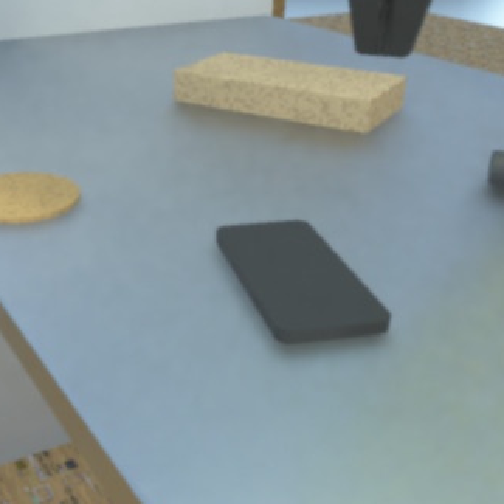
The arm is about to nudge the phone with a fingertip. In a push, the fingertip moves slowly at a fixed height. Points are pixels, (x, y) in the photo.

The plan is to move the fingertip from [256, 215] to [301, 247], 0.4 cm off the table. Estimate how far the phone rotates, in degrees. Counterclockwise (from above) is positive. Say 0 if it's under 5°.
-14
